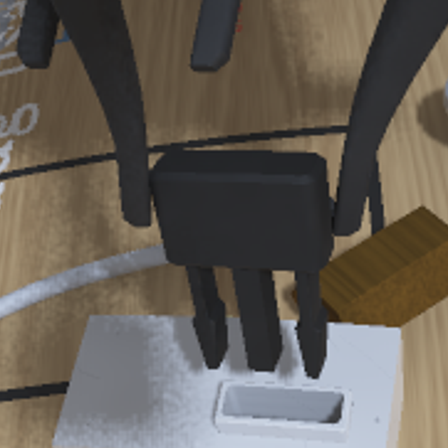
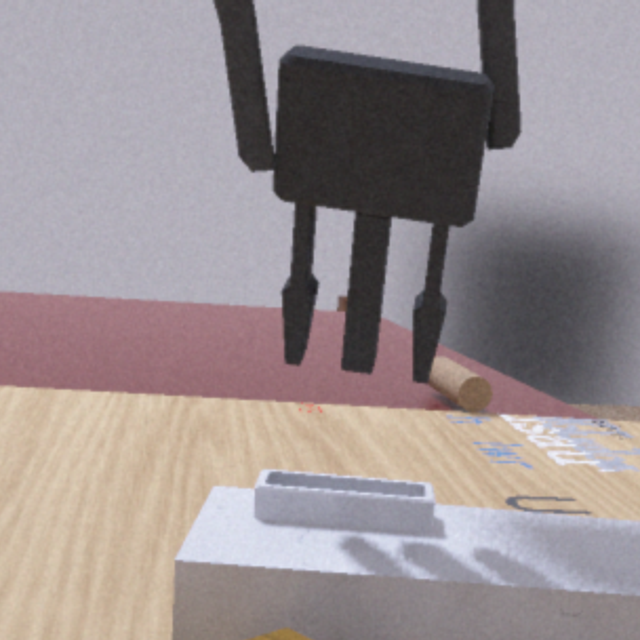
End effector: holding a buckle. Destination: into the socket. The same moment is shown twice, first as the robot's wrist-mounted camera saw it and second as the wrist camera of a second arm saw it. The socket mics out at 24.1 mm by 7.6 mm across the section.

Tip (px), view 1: (266, 361)
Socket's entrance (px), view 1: (282, 403)
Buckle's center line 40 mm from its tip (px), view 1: (236, 174)
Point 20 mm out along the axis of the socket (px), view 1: (268, 347)
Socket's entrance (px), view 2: (346, 484)
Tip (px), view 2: (358, 364)
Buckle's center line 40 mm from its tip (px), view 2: (387, 84)
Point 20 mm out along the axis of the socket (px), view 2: (357, 353)
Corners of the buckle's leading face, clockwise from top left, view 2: (292, 345), (430, 364), (427, 384), (284, 364)
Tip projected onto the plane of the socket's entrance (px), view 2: (349, 480)
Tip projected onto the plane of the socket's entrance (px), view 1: (279, 412)

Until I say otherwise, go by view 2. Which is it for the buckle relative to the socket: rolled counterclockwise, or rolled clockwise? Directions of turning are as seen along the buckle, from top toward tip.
Clockwise

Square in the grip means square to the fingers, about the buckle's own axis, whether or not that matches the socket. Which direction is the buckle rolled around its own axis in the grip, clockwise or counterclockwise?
Clockwise

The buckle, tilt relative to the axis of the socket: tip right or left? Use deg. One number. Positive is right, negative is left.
-1

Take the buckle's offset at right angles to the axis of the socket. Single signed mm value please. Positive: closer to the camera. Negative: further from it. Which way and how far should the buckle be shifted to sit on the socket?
2.0

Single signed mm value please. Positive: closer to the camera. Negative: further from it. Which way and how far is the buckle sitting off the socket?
-2.0

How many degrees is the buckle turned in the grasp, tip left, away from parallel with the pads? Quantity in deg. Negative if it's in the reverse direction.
+10

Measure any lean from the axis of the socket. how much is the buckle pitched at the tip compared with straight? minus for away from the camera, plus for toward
-15°

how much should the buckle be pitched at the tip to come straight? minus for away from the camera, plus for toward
+15°

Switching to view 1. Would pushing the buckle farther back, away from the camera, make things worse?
No

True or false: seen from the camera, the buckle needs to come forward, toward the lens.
False
